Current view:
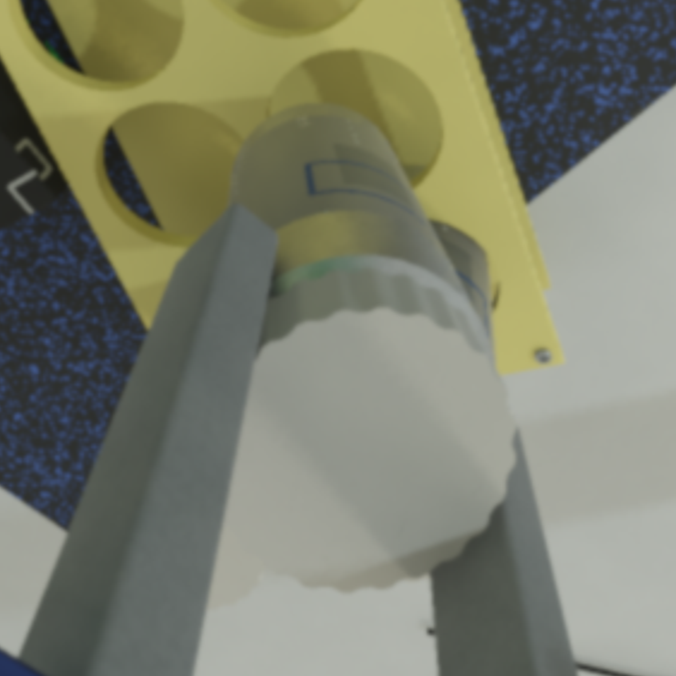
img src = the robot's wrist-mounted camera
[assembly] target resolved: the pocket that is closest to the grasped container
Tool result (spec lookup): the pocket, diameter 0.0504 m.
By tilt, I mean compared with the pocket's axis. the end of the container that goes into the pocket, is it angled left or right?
left
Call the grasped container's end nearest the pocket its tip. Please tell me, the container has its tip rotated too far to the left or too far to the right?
Too far to the left.
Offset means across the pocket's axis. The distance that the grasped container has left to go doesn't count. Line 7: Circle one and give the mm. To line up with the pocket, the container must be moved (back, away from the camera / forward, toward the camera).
Forward, toward the camera, 9.8 mm
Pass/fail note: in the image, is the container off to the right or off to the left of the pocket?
Off to the left
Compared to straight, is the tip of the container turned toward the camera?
No
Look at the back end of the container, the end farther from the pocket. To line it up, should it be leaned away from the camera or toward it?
Away
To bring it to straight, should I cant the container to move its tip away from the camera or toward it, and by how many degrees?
Tip toward the camera, 15°
